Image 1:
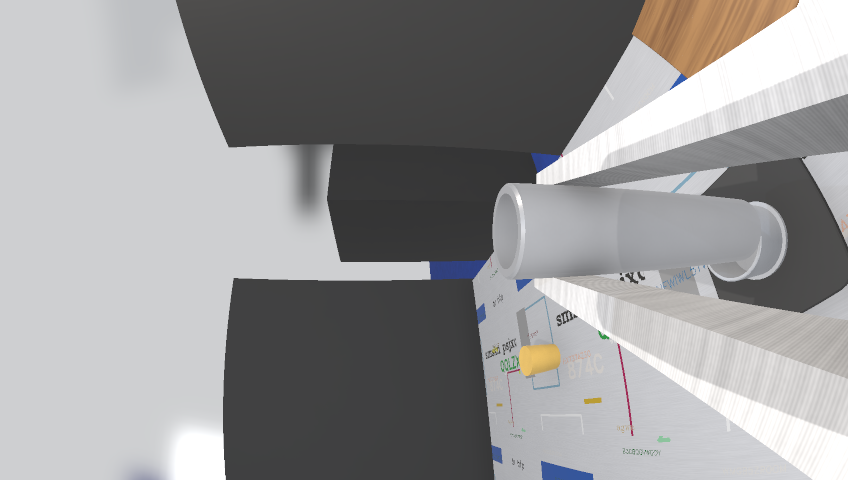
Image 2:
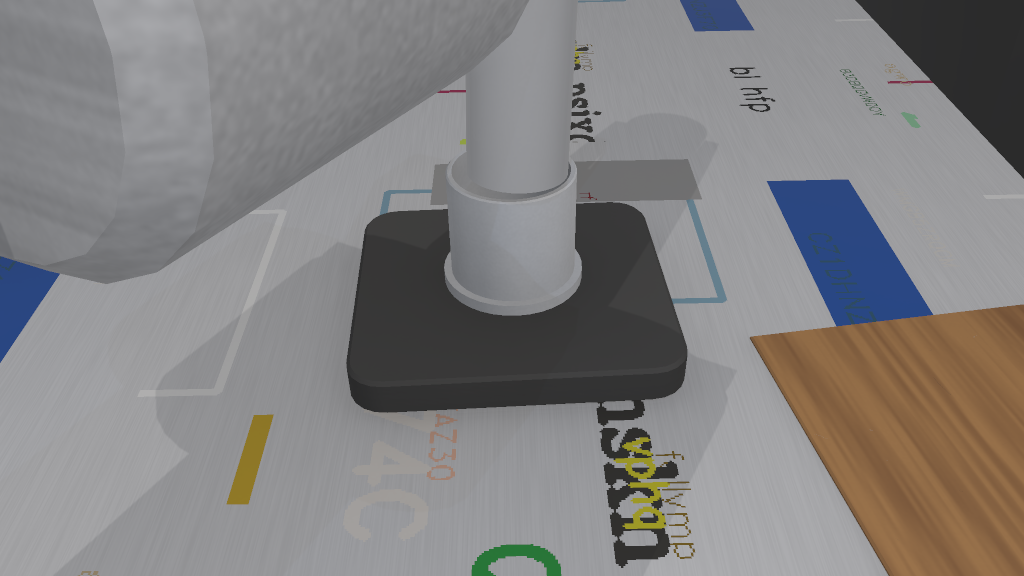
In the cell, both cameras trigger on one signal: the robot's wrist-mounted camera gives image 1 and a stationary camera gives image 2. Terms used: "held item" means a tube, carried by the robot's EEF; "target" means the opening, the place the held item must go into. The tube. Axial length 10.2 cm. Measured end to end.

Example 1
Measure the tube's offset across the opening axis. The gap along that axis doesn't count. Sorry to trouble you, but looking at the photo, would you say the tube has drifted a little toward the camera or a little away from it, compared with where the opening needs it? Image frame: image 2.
toward
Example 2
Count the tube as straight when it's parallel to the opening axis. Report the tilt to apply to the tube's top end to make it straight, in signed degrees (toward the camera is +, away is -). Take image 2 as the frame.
+4°
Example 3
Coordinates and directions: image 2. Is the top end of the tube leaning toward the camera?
No
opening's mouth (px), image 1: (729, 242)
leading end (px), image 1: (737, 230)
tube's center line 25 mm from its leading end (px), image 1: (704, 230)
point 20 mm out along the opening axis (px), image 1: (707, 243)
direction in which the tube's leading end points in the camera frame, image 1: [1.00, 0.00, 0.08]
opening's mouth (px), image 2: (511, 168)
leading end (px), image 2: (517, 170)
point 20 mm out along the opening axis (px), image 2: (509, 93)
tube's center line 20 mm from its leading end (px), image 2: (519, 89)
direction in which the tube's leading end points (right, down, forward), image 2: [-0.02, 0.84, 0.54]
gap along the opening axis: 3.7 mm
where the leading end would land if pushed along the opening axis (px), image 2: (517, 184)
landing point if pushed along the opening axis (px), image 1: (741, 230)
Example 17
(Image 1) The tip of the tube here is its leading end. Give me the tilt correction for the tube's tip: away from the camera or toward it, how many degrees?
Away from the camera, 4°
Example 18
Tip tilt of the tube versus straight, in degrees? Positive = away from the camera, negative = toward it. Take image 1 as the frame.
-4°
